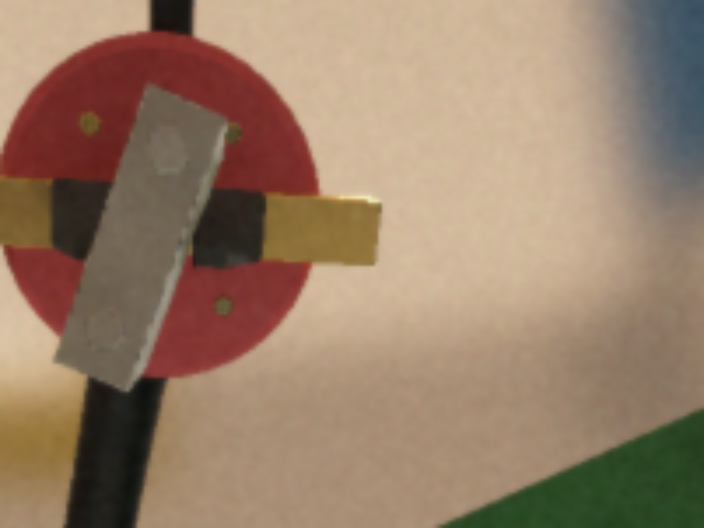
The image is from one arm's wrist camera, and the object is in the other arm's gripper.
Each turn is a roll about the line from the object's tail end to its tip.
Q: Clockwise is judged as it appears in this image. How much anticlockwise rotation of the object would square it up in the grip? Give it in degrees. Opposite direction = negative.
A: 19
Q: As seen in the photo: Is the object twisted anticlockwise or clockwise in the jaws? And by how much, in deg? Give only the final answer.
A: clockwise, 19°
